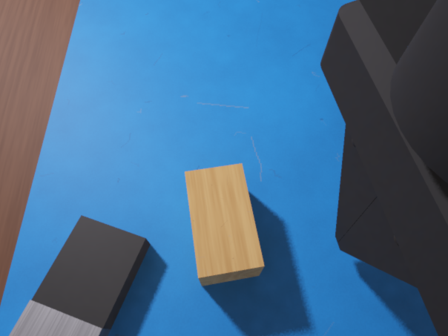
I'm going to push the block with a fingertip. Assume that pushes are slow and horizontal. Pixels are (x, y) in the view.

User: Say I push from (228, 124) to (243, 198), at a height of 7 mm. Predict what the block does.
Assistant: It slides, and turns clockwise by about 15° (seen from above).
